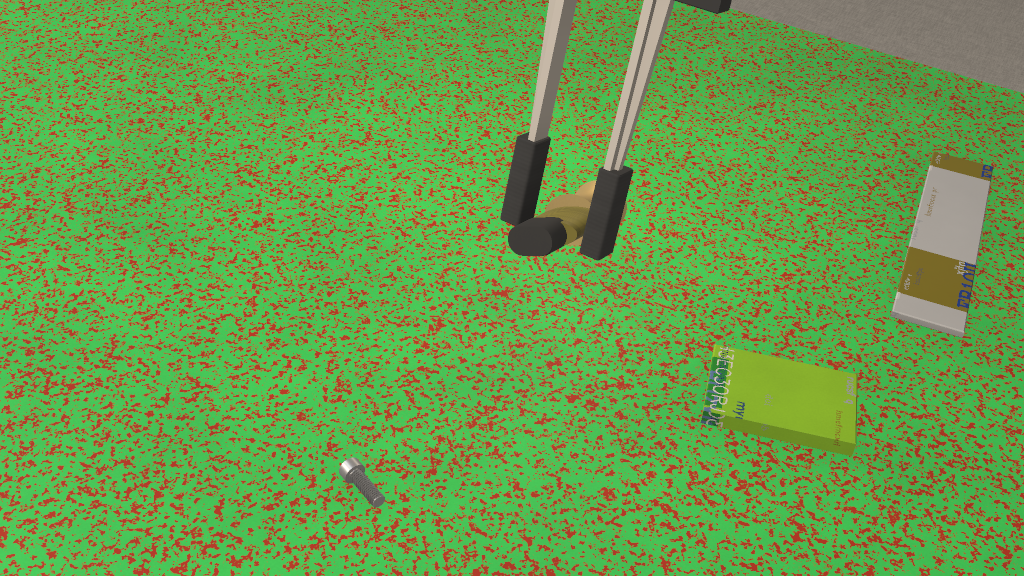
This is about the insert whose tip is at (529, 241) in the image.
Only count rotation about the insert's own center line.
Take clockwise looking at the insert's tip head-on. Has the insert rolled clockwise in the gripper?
no
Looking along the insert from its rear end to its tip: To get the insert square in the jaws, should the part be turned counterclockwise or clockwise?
counterclockwise
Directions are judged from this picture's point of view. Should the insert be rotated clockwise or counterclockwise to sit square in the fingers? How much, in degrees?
clockwise, 22°
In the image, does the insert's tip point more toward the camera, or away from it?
toward
